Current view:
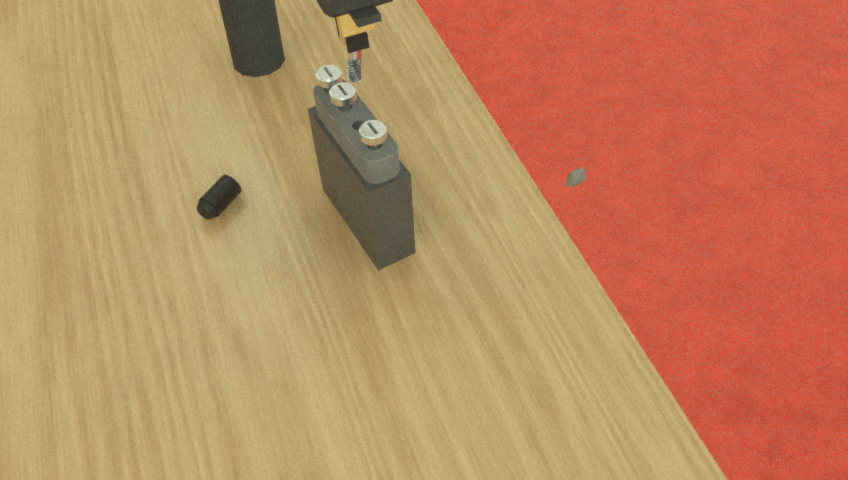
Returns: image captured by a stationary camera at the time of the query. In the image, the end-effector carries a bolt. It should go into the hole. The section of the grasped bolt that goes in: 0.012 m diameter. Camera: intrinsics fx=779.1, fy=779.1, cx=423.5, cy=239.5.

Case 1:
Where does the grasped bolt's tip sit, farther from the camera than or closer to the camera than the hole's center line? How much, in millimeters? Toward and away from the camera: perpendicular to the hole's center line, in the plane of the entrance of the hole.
1.3 mm farther

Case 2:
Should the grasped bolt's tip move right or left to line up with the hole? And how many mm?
0.8 mm left

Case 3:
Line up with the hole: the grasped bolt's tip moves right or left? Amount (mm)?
0.8 mm left

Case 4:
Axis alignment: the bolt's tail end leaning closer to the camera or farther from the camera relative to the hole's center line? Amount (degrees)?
13° farther

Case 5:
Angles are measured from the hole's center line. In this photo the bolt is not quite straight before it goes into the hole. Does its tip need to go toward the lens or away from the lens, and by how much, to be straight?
Away from the lens, 13°

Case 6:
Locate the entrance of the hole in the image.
(359,125)

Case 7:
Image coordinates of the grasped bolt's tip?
(354,79)

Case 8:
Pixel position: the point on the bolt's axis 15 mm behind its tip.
(354,62)

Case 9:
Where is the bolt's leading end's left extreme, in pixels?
(347,79)

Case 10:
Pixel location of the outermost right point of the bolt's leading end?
(361,79)

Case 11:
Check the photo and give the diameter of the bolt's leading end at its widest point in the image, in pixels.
14

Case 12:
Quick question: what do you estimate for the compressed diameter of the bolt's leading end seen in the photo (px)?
6

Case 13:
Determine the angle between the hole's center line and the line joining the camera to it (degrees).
47

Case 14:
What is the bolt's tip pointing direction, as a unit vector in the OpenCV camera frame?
[-0.04, 0.79, 0.61]

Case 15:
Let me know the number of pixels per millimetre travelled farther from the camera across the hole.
0.8

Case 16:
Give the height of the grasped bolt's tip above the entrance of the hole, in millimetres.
49.2

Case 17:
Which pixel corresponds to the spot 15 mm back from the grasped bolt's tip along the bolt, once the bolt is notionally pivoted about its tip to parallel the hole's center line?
(352,64)

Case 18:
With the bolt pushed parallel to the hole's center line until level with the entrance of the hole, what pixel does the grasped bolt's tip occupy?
(360,124)
